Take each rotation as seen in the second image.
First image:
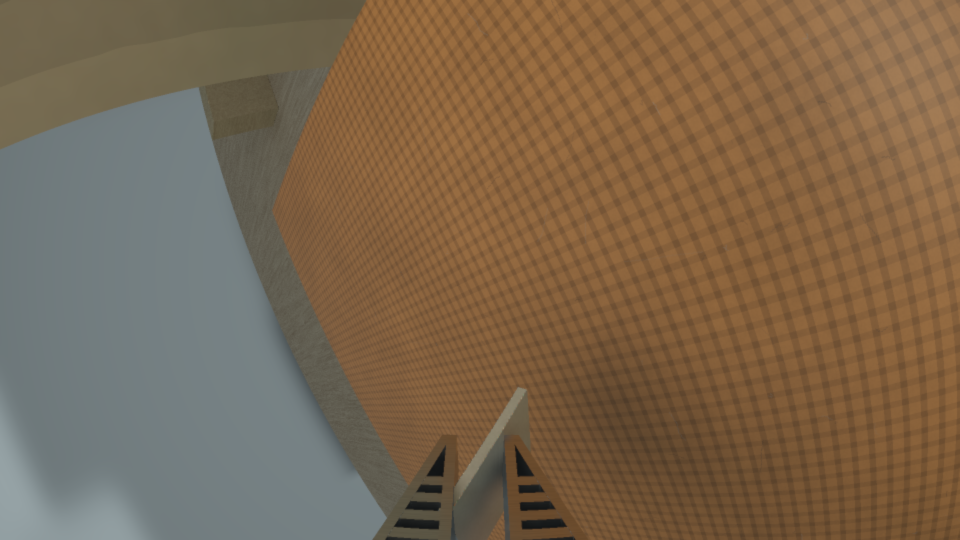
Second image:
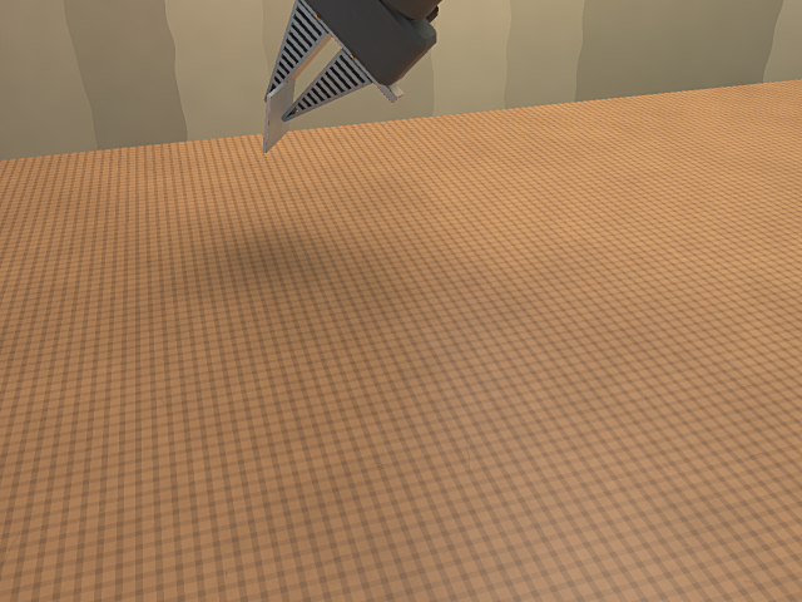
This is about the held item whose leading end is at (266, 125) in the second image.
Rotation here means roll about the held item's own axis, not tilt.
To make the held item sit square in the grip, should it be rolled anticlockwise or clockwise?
Clockwise
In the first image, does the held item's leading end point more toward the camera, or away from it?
Away
